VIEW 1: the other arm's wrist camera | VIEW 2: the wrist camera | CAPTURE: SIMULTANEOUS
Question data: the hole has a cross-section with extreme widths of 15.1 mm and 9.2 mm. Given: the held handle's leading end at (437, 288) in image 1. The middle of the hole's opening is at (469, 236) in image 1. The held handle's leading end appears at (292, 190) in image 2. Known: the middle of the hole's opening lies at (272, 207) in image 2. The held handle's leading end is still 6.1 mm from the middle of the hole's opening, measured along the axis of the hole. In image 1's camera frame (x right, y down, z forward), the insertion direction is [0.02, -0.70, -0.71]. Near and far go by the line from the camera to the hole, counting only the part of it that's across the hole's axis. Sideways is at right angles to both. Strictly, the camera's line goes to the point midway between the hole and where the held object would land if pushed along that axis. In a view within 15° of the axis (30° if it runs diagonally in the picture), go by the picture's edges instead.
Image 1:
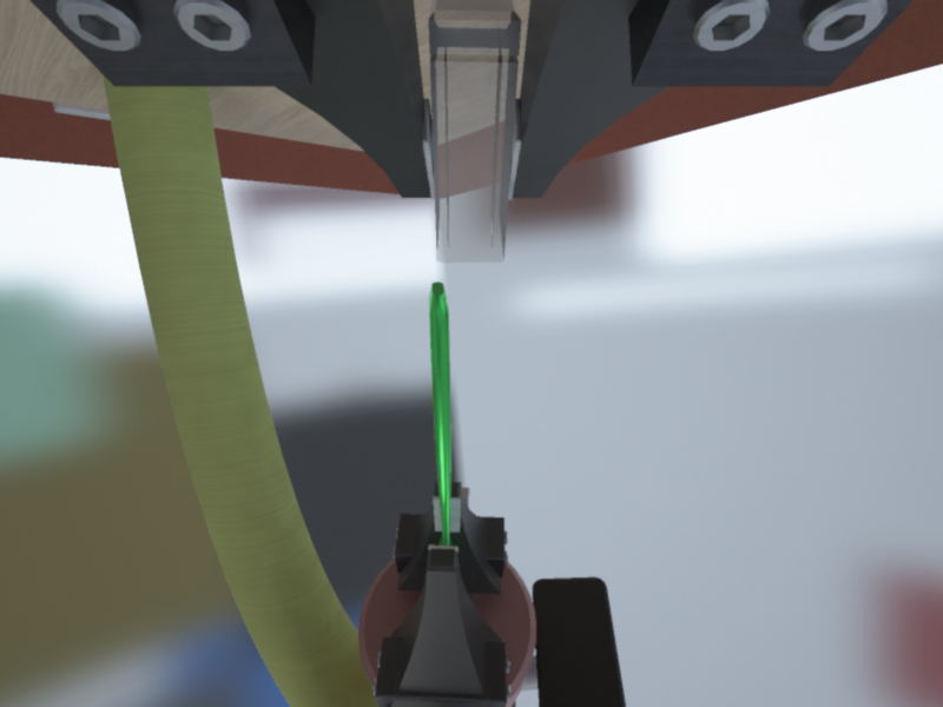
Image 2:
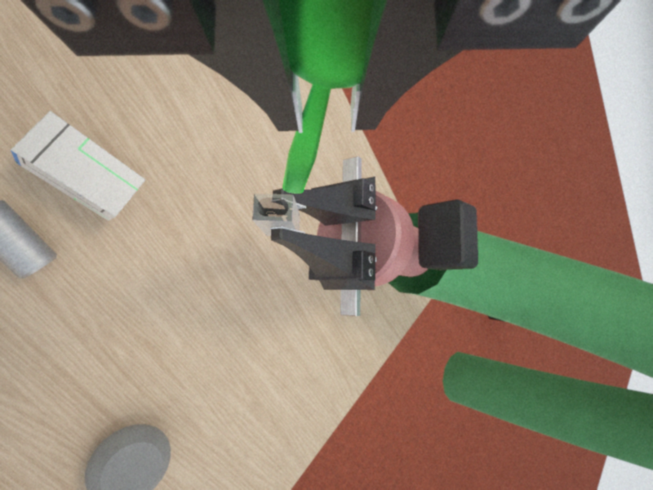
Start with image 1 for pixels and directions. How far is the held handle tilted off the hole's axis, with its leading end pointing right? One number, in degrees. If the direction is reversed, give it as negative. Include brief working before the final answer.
Leading end at (437, 288)
50 mm back along its center line: (443, 461)
If it were straight, that would be at (443, 434)
The difference has a component of 0.8 px right
At about 3.76 px/mm, that's 0.8 / 3.76 = 0.2 mm
Its rear end leans asin(0.2 / 50) = 0° that way
Final answer: 0
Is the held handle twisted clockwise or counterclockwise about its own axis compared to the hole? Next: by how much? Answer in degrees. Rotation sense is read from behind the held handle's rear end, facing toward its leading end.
5° clockwise
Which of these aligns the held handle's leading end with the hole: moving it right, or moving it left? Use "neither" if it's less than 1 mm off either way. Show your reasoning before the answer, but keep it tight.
Leading end at (437, 288), hole at (469, 236)
Gap along the axis ≈ 6.1 mm
Pushed straight in, it lands at (437, 263)
Its miss has a component of 33.0 px left
Scale that way ≈ 4.91 px/mm
Offset = 33.0 / 4.91 = 6.7 mm
Final answer: Right
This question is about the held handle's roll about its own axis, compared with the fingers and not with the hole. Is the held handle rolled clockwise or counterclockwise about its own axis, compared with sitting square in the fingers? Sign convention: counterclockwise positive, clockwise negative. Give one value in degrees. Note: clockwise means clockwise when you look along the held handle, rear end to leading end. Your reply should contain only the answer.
-8
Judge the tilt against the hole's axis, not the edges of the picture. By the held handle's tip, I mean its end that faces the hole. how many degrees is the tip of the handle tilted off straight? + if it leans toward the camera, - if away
-10°
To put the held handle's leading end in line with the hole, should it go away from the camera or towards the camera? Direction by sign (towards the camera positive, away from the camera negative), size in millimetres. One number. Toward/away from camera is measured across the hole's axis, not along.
-9.6
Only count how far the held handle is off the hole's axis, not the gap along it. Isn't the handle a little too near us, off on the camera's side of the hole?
Yes
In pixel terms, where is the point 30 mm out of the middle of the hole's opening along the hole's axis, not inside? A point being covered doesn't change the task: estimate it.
(468, 340)
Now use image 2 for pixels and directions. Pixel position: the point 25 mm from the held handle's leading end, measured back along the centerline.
(297, 172)
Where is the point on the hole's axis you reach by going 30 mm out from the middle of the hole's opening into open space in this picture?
(261, 187)
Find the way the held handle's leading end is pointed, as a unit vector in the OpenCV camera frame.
[-0.17, 0.14, 0.98]
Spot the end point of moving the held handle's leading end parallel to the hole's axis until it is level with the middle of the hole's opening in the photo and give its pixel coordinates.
(293, 194)
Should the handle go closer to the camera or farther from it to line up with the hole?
Closer
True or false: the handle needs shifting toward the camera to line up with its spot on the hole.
True
